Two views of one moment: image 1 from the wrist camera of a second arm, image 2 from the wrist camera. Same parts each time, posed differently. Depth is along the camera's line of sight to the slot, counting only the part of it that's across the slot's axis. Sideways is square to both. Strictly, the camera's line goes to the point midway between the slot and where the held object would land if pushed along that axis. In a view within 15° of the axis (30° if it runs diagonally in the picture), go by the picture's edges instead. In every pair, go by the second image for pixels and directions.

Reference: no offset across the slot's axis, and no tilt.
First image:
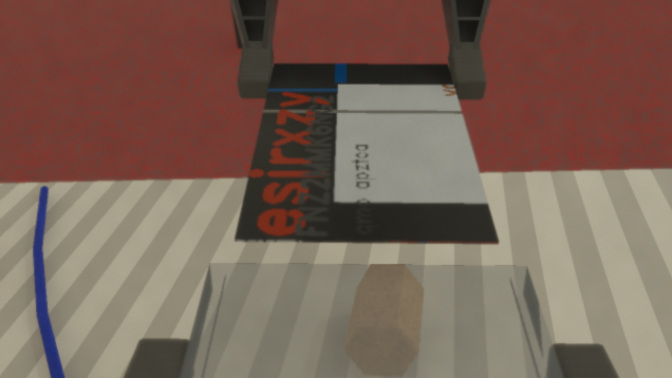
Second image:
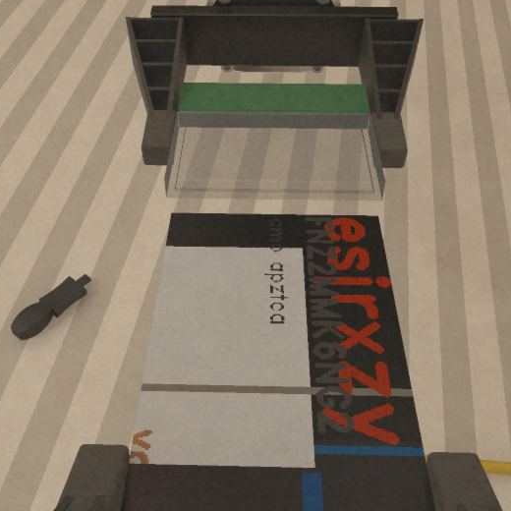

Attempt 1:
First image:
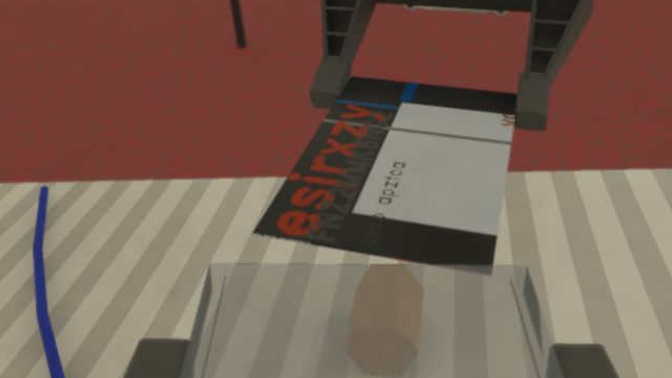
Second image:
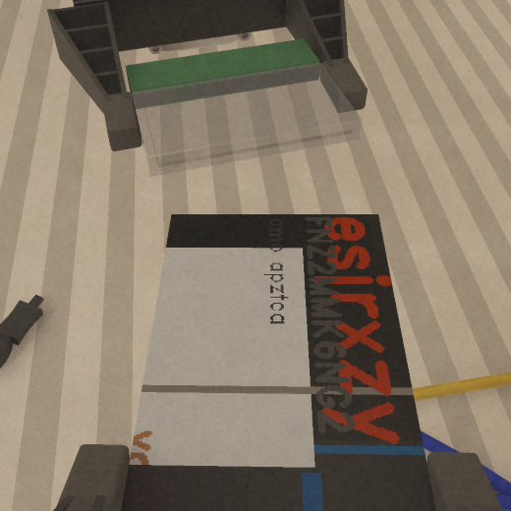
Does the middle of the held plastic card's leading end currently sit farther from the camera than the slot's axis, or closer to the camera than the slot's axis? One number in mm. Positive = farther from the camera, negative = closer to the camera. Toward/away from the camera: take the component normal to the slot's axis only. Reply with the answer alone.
+8.7

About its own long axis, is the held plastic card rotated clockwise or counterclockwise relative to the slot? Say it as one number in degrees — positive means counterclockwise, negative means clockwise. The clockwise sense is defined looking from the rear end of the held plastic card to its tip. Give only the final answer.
-1

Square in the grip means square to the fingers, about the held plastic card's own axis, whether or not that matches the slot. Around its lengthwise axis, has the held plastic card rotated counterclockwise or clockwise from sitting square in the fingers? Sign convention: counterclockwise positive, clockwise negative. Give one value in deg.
+1

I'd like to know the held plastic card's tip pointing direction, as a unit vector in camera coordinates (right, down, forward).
[0.03, -0.66, 0.75]

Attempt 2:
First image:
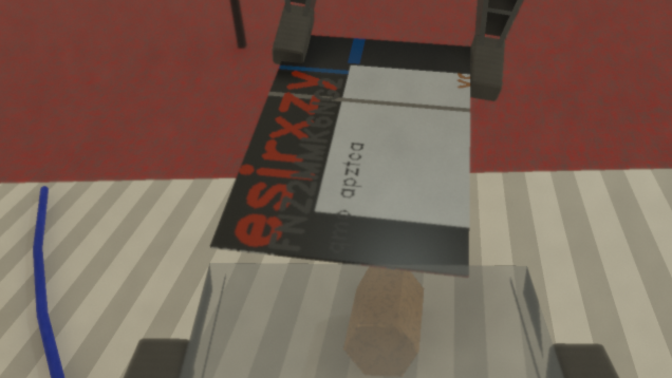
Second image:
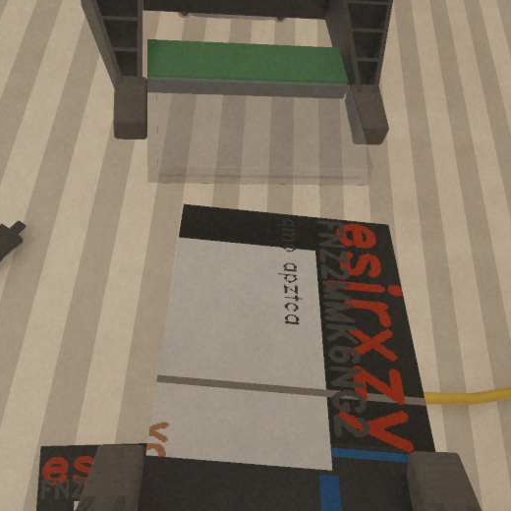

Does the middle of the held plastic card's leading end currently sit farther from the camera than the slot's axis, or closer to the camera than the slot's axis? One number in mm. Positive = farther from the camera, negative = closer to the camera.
+6.0

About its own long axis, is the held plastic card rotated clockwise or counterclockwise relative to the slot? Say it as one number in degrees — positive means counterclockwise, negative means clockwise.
0

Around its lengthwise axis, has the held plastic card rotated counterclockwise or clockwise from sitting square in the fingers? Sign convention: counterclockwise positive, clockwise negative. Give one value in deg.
-6

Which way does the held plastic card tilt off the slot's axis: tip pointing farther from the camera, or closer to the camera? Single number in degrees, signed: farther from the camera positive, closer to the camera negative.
+11

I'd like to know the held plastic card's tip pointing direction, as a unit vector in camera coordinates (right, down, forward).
[0.03, -0.66, 0.75]

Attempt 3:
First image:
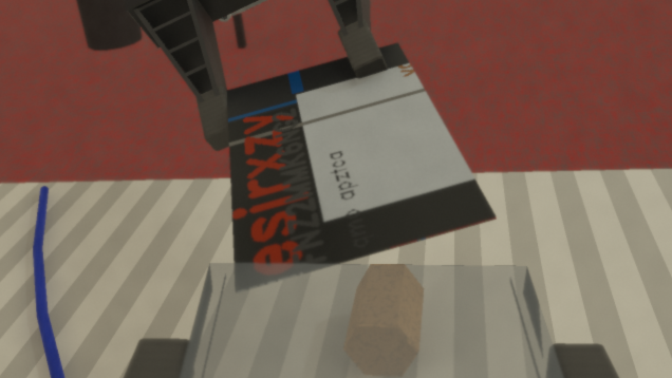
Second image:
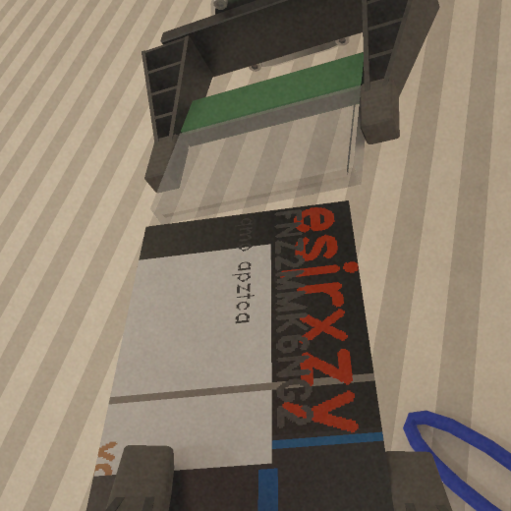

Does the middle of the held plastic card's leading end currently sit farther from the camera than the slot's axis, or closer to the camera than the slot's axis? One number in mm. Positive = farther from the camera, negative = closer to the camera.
0.0

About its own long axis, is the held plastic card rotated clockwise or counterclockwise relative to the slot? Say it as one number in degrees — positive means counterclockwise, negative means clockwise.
-13

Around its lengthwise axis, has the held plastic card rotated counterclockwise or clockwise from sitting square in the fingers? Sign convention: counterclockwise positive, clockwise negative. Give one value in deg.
+11

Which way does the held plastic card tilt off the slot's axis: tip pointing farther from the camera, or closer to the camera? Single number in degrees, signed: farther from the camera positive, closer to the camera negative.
+6

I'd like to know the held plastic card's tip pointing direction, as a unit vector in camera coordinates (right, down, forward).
[0.03, -0.66, 0.75]

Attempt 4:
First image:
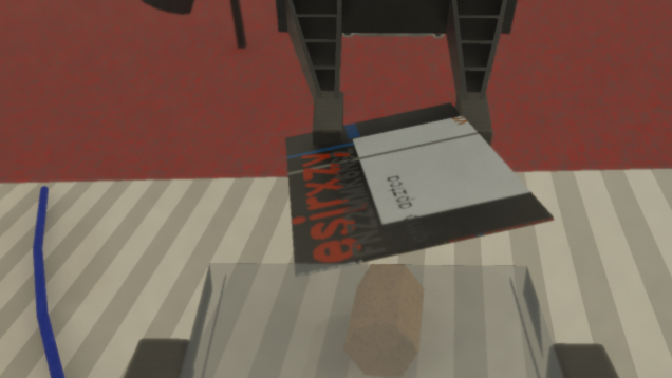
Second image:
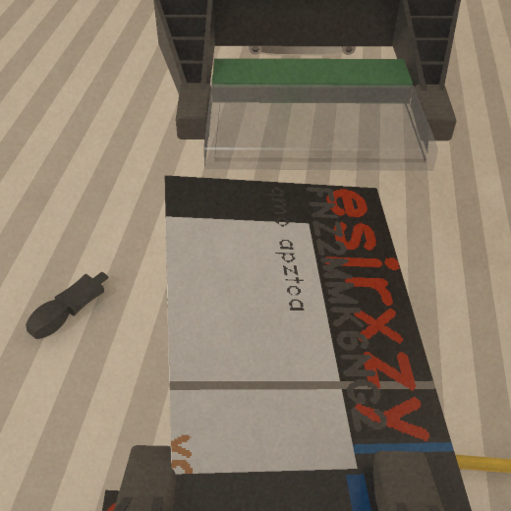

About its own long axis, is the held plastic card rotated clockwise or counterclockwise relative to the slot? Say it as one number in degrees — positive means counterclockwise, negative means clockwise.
-10

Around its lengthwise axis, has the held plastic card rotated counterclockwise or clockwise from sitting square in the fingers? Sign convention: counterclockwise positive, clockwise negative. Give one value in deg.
-11

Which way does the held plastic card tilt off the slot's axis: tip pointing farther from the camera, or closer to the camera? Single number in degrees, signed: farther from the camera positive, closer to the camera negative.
-13

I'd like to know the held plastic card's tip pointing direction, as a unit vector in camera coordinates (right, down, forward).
[-0.09, -0.78, 0.62]
